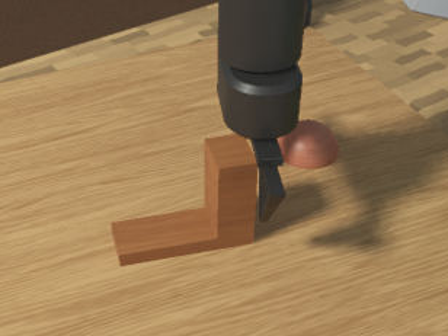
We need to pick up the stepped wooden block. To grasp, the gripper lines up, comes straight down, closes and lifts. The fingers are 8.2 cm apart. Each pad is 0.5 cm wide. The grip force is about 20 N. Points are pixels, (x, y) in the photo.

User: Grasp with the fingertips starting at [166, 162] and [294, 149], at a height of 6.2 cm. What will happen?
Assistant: It's held firmly, and lifts cleanly.
